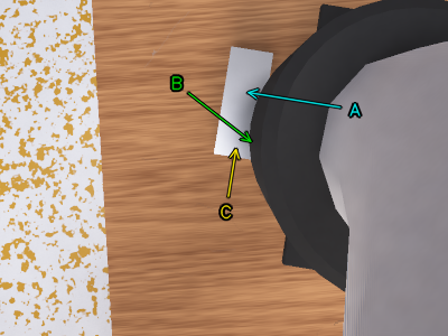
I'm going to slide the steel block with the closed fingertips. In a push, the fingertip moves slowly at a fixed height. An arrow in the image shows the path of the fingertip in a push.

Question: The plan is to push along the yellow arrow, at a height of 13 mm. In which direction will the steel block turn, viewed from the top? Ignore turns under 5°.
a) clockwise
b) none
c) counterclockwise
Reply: b

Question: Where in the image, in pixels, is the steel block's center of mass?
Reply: (242, 103)

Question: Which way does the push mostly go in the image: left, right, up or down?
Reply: up
